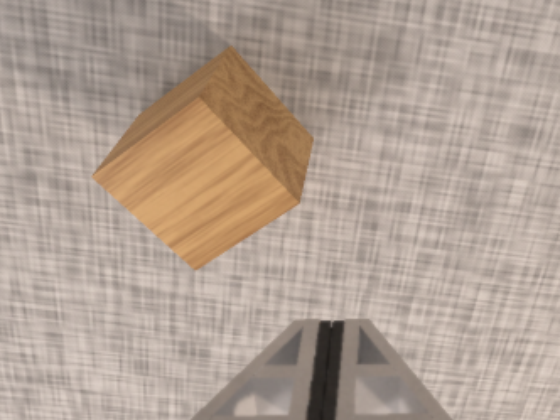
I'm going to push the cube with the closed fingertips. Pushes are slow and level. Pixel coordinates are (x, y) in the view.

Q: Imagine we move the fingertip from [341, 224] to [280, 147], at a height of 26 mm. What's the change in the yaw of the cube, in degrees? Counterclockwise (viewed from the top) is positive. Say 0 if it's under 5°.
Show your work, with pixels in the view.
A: In the view, it goes mostly up.
The center of mass is at [213, 155].
The push's line passes right of the center of mass.
Pushing up, right of the center of mass, turns it counterclockwise.
Answer: 27
